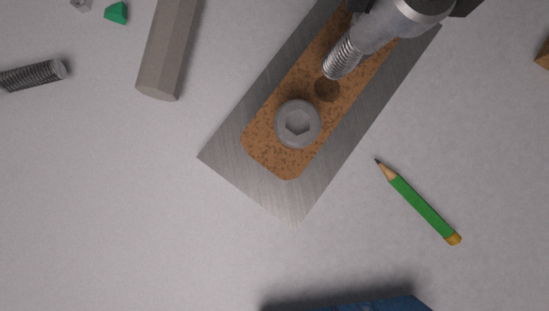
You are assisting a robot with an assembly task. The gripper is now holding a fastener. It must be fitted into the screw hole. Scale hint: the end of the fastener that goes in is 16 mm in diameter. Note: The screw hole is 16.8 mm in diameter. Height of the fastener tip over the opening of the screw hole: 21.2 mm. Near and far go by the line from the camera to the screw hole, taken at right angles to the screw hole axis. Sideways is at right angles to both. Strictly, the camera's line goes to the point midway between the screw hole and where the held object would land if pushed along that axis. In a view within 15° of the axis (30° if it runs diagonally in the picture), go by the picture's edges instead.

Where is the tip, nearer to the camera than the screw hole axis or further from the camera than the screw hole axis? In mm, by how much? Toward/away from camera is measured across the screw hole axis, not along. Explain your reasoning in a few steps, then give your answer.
Tip at x=333, y=66, screw hole at x=327, y=86
Gap along the axis ≈ 21.2 mm
Pushed straight in, it lands at x=325, y=81
Its miss has a component of 3.3 px further from the camera
Scale that way ≈ 1.54 px/mm
Offset = 3.3 / 1.54 = 2.1 mm
=> further, 2.1 mm
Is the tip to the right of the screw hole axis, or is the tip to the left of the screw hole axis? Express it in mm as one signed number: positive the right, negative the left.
-2.8
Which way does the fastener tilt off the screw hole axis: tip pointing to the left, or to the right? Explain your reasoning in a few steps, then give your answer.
Tip at x=333, y=66
50 mm back along its center line: x=388, y=16
If it were straight, that would be at x=366, y=7
The difference has a component of 23.4 px to the right
At about 2.72 px/mm, that's 23.4 / 2.72 = 8.6 mm
Its upper end leans asin(8.6 / 50) = 10° that way, so its tip points to the left
=> left
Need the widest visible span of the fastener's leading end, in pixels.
27 px
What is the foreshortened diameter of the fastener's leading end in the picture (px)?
24 px
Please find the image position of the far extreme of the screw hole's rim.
x=334, y=75
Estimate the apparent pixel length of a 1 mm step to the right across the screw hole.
1.6
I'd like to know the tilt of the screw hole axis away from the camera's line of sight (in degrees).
24°
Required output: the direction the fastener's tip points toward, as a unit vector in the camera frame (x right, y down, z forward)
[-0.19, 0.03, 0.98]
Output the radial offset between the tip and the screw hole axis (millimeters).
3.5 mm
